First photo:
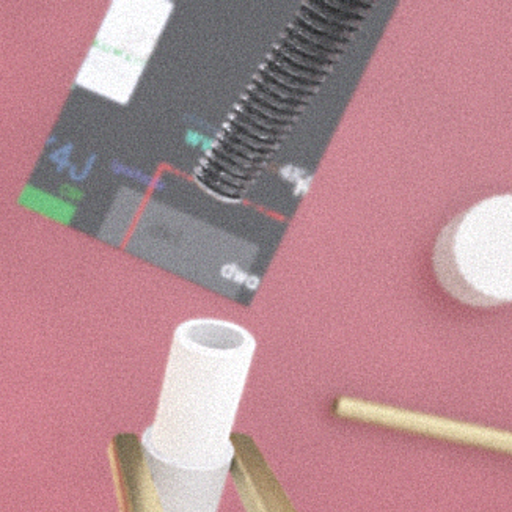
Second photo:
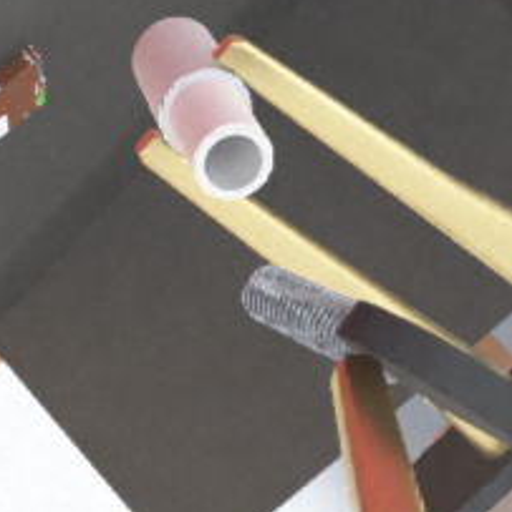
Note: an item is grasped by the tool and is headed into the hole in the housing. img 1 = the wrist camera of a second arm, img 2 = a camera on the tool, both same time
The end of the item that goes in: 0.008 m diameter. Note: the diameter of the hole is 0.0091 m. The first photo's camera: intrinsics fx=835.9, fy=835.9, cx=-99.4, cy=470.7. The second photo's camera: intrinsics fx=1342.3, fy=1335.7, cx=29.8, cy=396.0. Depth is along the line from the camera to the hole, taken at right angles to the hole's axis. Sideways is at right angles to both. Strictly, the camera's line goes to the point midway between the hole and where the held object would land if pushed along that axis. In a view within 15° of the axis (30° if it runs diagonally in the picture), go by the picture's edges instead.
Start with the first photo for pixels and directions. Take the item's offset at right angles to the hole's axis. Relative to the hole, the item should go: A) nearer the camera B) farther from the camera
B
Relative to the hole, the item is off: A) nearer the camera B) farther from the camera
A
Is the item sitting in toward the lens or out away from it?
in
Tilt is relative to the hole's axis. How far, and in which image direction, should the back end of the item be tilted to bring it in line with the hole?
21° to the left
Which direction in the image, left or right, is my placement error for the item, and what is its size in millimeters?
Left, 5 mm
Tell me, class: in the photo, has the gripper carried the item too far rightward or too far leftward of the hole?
It has carried it too far leftward.
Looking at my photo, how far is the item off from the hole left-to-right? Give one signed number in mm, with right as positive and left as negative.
-5 mm
